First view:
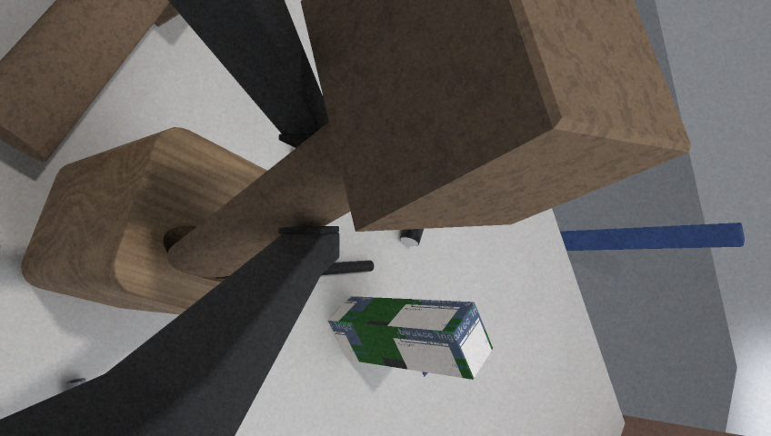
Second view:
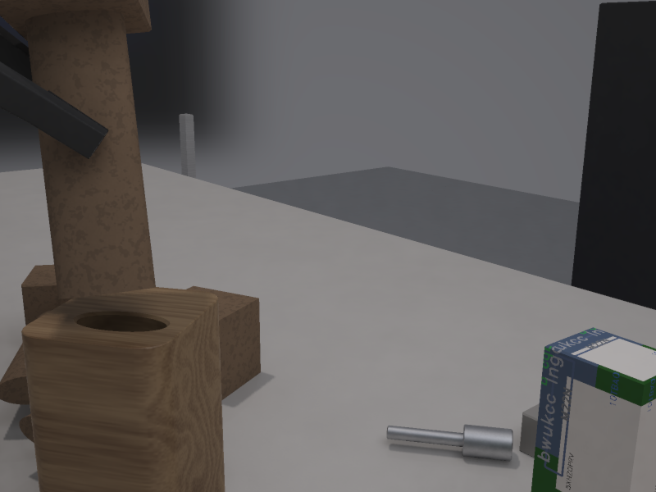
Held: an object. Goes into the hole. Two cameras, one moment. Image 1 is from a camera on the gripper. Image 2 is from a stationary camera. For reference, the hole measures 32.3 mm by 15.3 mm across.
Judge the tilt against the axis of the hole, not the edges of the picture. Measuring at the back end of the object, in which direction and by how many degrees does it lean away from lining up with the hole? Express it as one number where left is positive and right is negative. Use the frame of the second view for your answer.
+2.3°

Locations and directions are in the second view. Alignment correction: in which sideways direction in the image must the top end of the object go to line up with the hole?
Right

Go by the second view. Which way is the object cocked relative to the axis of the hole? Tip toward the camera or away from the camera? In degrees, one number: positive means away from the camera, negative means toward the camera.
-16.5

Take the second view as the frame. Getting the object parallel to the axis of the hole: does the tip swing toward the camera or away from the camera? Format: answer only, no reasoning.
Away

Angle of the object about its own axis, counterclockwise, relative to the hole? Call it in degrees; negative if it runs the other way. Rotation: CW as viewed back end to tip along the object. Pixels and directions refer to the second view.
20.5

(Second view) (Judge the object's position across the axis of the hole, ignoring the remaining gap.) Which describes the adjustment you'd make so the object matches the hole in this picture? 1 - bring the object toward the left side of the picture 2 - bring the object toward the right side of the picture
2

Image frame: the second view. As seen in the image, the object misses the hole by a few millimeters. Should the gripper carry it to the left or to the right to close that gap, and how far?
To the right, 4 mm

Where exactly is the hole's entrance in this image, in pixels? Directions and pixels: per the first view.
(209, 252)

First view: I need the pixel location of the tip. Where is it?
(217, 254)

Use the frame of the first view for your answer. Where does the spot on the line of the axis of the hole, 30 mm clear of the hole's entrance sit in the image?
(264, 250)

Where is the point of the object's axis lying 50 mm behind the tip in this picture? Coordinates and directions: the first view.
(302, 198)

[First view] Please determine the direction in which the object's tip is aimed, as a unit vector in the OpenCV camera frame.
[-0.64, 0.33, 0.69]

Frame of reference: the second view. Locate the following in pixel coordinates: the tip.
(107, 293)

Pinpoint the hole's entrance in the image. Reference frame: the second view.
(121, 321)

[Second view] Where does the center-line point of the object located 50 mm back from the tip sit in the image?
(89, 142)

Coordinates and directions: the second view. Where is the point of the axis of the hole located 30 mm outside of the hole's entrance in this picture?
(114, 234)

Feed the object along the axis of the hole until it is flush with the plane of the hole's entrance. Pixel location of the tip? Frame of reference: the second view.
(109, 322)

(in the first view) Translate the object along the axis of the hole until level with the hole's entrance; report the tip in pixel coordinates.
(200, 255)

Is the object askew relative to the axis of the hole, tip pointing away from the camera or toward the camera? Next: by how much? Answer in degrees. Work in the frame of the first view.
Away, 5.6 degrees
